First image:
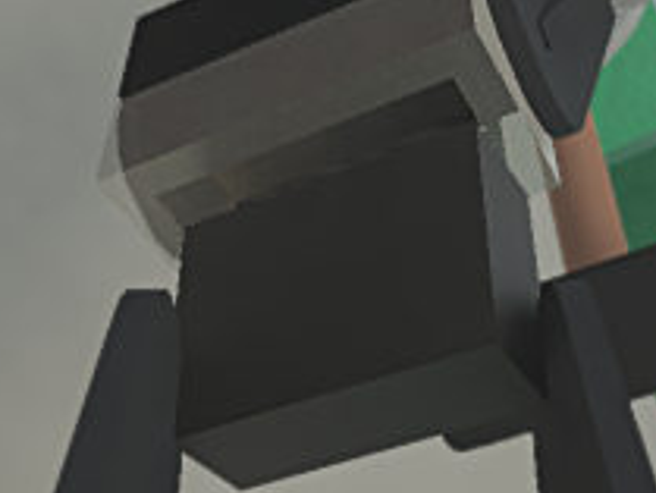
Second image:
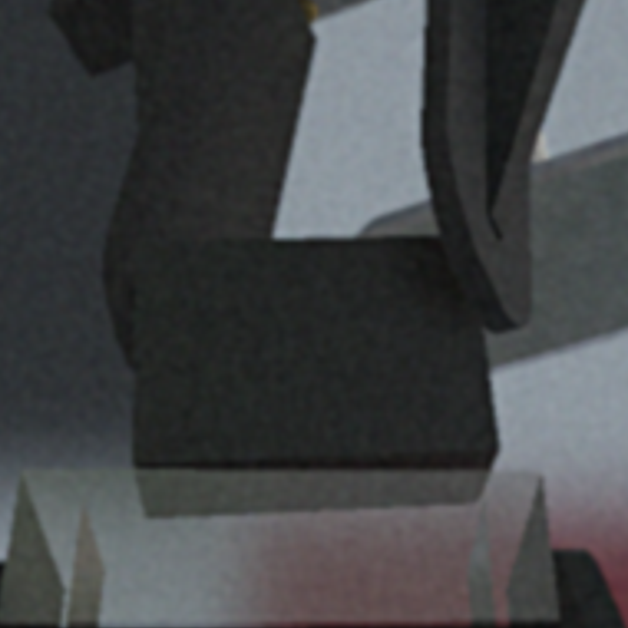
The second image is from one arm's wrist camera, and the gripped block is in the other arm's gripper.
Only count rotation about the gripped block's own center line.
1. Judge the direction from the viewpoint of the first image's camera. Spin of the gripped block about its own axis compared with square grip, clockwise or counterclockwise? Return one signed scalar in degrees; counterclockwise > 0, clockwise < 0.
29

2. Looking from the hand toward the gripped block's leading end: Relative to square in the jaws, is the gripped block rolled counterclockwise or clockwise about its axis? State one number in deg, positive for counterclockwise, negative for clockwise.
29

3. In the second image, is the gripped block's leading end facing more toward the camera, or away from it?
Toward

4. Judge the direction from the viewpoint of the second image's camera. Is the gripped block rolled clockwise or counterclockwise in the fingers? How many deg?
29° clockwise

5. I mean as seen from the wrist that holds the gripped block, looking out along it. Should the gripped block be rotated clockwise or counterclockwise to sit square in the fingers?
Clockwise
